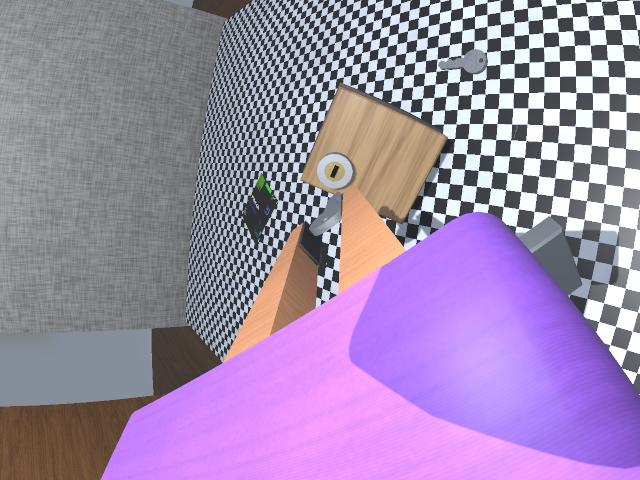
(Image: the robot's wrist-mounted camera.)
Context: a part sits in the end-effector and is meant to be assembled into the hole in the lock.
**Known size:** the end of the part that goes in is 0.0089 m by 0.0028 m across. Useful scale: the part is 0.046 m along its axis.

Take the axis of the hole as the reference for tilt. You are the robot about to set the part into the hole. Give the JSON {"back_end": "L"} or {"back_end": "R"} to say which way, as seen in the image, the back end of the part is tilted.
{"back_end": "L"}

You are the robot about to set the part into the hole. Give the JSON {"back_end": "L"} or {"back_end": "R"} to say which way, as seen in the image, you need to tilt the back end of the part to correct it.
{"back_end": "R"}

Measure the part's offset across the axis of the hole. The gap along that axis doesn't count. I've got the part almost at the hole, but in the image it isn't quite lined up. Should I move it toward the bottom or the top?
bottom

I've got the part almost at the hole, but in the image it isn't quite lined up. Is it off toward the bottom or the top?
top

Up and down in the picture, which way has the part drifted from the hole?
Up

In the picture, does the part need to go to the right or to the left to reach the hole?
It needs to go to the left.

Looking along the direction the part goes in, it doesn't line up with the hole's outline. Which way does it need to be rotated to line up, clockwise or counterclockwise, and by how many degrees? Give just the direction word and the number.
counterclockwise 29

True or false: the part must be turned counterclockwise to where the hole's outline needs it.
True

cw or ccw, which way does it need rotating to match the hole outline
ccw
